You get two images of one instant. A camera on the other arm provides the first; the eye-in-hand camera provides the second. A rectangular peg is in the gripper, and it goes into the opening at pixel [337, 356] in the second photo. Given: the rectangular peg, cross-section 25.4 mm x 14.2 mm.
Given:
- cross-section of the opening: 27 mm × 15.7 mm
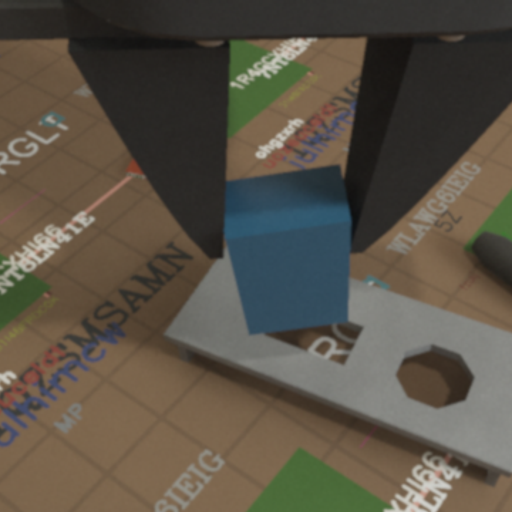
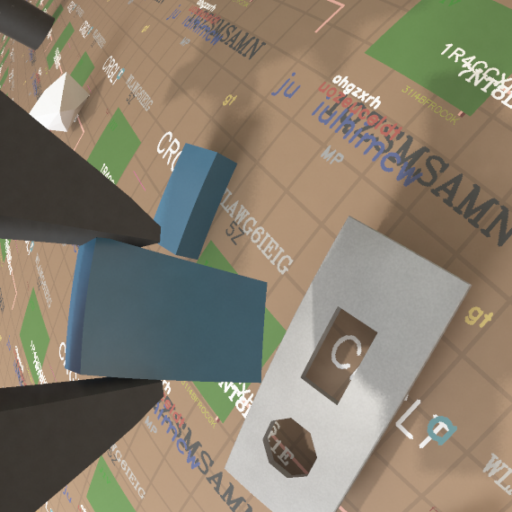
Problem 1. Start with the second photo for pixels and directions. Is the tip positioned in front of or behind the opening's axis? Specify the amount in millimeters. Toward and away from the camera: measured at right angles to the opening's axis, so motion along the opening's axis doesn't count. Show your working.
The second photo: tip at (246, 332), opening at (337, 356)
The first photo: tip at (294, 304), opening at (312, 330)
Let g be the gap along the axis, d the offset away from the second photo's camera, and s the offset downward in the second photo
s ≈ -8.3 mm
In the second photo it looks 23.4 mm out along the axis: 0.45 g + 0.89 d + 0.07 s = 23.4
In the first photo it looks 6.4 mm out along the axis: 0.62 g - 0.76 d + 0.2 s = 6.4
Solving: g = 28.4 mm, d = 12.6 mm
Answer: Behind, 12.6 mm
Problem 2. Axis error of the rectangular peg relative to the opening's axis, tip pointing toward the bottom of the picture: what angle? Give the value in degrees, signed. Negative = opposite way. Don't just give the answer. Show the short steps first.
Tip at (246, 332)
30 mm back along its center line: (145, 316)
If it were straight, that would be at (159, 331)
The difference has a component of 16.2 px toward the top of the picture
At about 4.81 px/mm, that's 16.2 / 4.81 = 3.4 mm
Its tail end leans asin(3.4 / 30) = 7° that way, so its tip points toward the bottom of the picture
Answer: 7
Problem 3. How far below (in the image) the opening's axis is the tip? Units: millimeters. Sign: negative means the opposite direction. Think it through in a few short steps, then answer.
Tip at (246, 332), opening at (337, 356)
Gap along the axis ≈ 28.5 mm
Pushed straight in, it lands at (301, 332)
Its miss has a component of 26.1 px toward the top of the picture
Scale that way ≈ 3.16 px/mm
Offset = 26.1 / 3.16 = 8.3 mm
Answer: -8.3
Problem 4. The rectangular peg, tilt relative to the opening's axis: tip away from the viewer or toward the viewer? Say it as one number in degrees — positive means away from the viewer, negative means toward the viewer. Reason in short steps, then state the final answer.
If it were straight, the rectangular peg would be seen about 39° from end-on
It's seen about 52° from end-on
Its tail end leans 52 - 39 = 13° away from the viewer, so its tip points toward the viewer
Answer: -13
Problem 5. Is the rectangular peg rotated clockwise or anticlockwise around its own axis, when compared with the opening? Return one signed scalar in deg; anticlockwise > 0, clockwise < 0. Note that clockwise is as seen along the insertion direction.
32
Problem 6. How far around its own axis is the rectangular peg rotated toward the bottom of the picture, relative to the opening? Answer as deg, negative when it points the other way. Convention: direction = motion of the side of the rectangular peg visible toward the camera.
-32
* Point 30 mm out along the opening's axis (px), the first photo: (316, 261)
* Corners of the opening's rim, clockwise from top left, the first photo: (282, 297), (364, 326), (344, 365), (260, 333)
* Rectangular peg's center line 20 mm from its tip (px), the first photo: (290, 265)
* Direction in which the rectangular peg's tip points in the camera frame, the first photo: [0.11, 0.41, 0.91]
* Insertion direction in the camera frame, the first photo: [0.03, 0.60, 0.80]
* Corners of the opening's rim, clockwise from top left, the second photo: (337, 306), (377, 332), (337, 405), (300, 377)
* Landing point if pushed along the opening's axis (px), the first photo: (292, 367)
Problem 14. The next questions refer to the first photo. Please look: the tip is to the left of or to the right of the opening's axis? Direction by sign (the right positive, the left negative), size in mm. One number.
-5.1
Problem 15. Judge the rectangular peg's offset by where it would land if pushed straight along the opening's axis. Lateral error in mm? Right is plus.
-5.1 mm
